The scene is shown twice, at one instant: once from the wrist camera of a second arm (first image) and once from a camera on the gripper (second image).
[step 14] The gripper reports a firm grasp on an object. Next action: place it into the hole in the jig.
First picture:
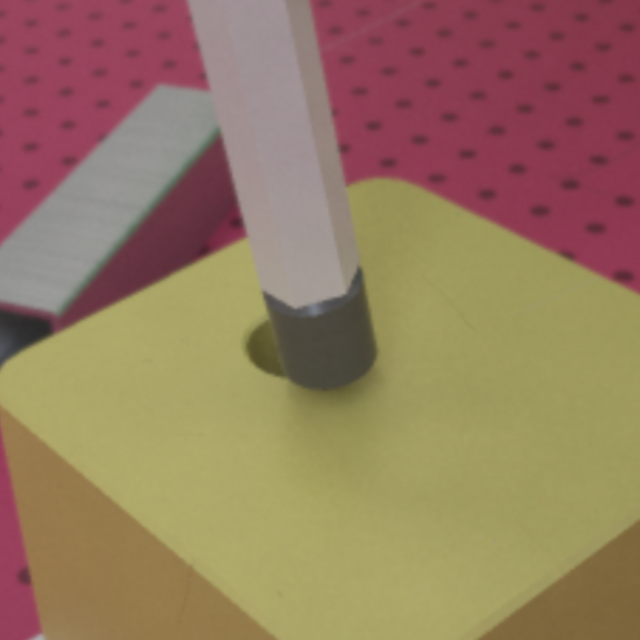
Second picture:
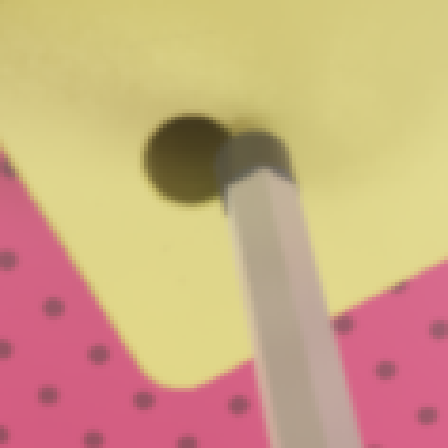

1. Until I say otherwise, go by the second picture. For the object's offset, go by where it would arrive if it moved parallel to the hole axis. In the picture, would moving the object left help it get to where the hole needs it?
Yes

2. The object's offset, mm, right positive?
8.0 mm

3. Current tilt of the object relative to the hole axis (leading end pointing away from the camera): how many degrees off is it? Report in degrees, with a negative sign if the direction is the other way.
-9.1

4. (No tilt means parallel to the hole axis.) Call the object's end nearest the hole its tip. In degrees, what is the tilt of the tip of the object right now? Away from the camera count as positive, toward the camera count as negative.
-9.1°

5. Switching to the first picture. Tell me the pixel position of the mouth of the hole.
(304, 340)

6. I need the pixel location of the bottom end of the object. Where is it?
(330, 363)

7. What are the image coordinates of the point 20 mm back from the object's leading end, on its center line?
(295, 208)

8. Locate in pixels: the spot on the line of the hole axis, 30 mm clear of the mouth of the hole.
(293, 92)

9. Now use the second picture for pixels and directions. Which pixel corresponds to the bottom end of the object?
(252, 160)

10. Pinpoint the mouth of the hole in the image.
(191, 161)

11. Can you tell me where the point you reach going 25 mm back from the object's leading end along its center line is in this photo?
(273, 256)

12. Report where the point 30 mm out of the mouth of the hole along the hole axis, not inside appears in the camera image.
(202, 243)

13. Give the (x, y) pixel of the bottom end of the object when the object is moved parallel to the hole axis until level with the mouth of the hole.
(251, 153)

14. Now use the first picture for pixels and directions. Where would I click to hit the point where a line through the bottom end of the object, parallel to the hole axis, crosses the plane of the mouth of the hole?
(331, 382)

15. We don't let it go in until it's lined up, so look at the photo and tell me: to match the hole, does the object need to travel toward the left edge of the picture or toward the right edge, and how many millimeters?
Toward the left edge, 2.6 mm

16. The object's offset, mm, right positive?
2.6 mm

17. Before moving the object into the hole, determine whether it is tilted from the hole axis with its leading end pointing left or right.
Right

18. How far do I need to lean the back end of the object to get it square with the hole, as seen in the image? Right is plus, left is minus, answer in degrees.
8.2°
